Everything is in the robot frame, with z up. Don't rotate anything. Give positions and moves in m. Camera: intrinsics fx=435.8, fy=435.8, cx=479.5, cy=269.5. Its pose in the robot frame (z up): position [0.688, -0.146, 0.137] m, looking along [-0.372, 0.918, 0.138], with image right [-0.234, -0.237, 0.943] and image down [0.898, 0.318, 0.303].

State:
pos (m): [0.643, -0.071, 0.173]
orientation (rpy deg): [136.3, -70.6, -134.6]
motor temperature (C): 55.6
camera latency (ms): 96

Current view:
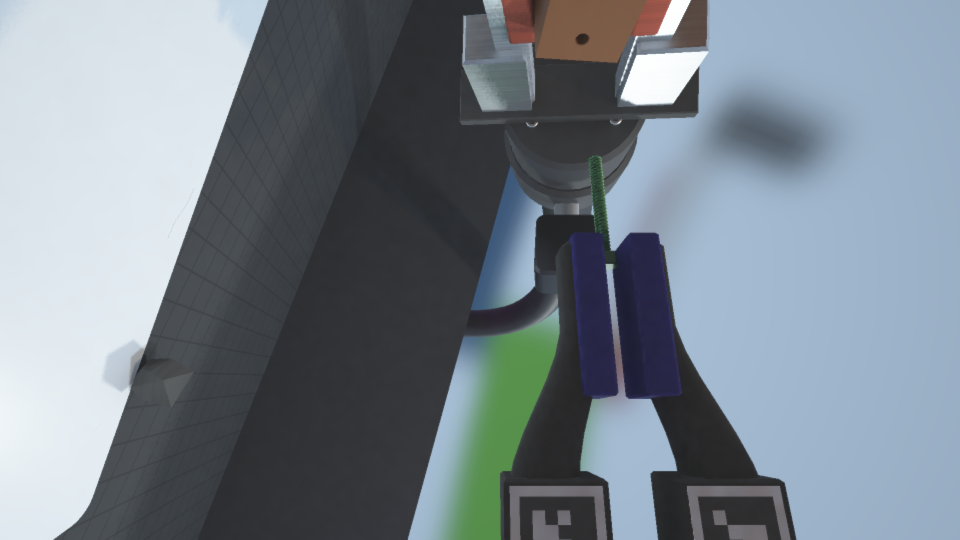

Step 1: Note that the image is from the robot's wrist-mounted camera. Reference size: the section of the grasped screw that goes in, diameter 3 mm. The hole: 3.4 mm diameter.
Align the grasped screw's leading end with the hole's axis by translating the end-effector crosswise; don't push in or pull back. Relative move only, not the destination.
[0.000, 0.001, 0.000]
